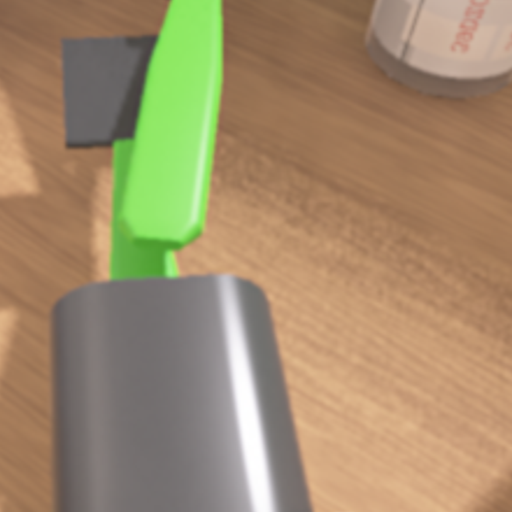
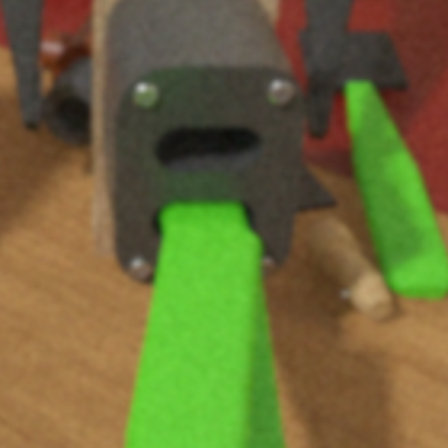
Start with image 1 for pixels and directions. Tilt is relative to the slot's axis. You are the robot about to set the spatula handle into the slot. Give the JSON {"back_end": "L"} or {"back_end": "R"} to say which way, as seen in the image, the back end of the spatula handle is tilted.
{"back_end": "R"}
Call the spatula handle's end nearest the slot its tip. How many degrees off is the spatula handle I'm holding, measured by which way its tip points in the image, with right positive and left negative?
-12°
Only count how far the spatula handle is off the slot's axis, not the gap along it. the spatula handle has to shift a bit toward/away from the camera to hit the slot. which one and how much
toward, 2.2 mm
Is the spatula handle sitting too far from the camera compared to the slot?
Yes
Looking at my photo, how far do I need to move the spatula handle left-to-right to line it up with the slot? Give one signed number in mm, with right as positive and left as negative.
-2.0 mm
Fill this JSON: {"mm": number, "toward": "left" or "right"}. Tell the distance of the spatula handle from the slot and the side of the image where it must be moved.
{"mm": 2.0, "toward": "left"}
